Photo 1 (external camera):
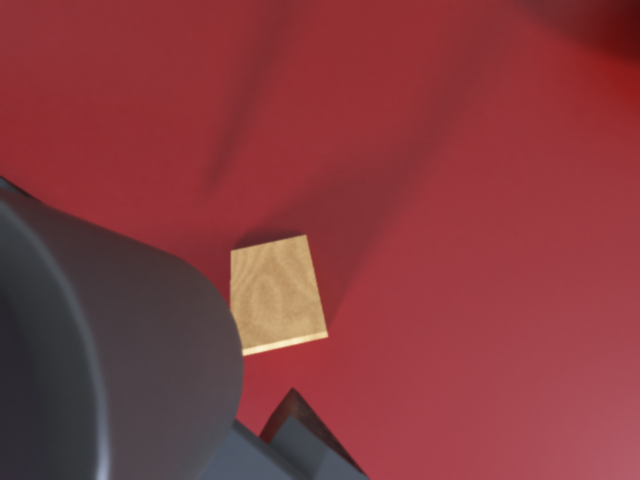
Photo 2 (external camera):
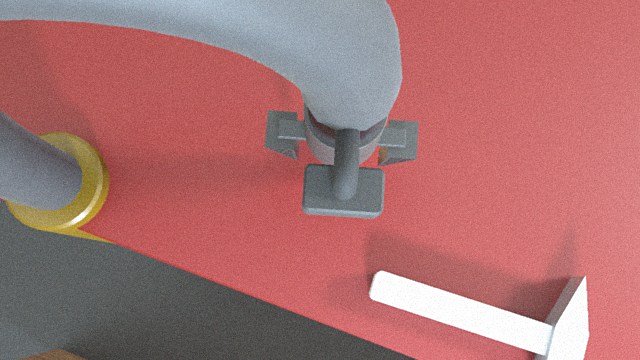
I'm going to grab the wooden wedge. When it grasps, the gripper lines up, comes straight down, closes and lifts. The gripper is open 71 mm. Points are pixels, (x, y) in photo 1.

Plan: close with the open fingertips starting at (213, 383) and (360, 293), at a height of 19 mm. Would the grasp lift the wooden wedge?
Yes
